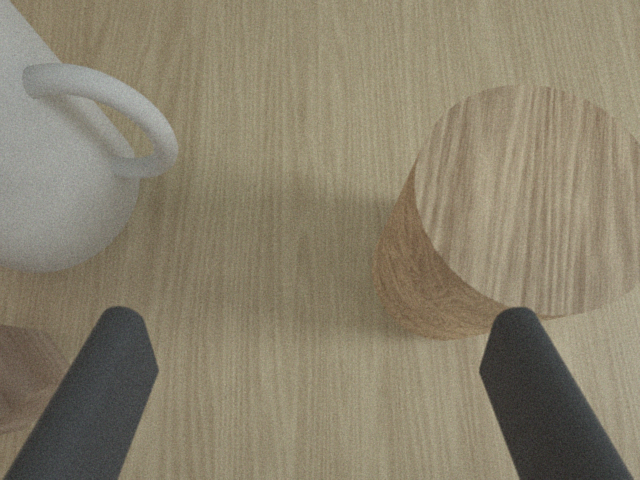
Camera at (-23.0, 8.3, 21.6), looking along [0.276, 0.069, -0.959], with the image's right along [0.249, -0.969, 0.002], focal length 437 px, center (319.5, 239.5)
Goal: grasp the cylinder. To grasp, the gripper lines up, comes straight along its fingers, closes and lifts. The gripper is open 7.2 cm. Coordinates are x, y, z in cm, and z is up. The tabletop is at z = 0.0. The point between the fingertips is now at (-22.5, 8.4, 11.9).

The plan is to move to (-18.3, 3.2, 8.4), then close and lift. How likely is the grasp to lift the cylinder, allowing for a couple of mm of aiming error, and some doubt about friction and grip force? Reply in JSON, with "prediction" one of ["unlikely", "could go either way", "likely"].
{"prediction": "likely"}
